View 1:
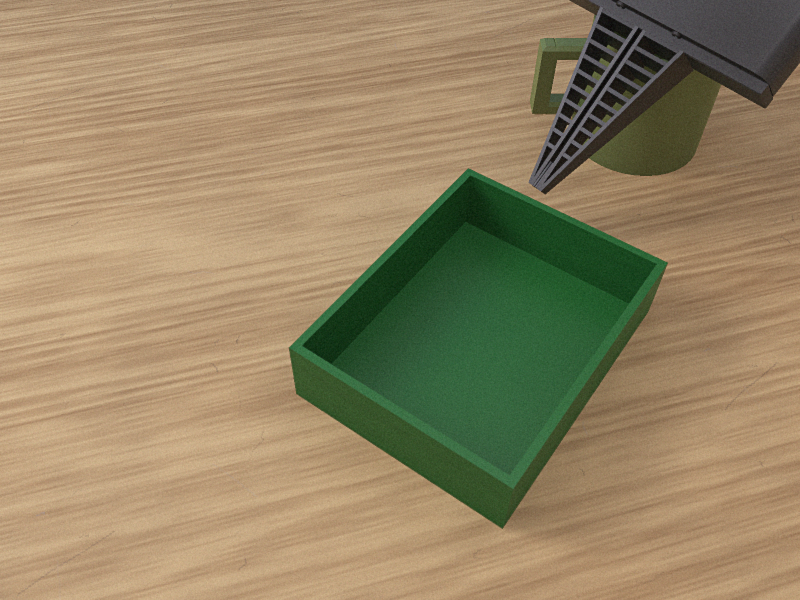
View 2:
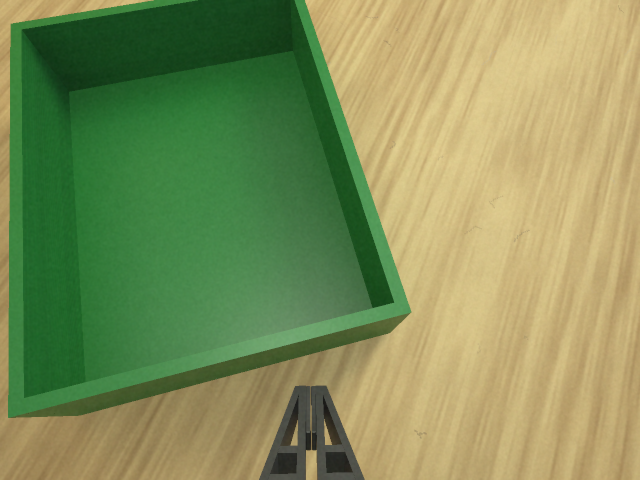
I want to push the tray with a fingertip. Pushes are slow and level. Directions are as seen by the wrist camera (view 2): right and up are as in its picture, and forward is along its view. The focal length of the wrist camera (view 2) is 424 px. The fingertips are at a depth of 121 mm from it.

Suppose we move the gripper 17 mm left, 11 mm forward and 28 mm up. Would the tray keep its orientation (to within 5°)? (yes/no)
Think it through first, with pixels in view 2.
The push goes from (310, 394) to (258, 292).
In view 2, it goes mostly up.
The center of mass is at (201, 184). Projected to the push's height, it's at (189, 159).
The push's line passes through the center of mass.
Pushing up, through the center of mass, slides it with almost no turn.
Answer: yes
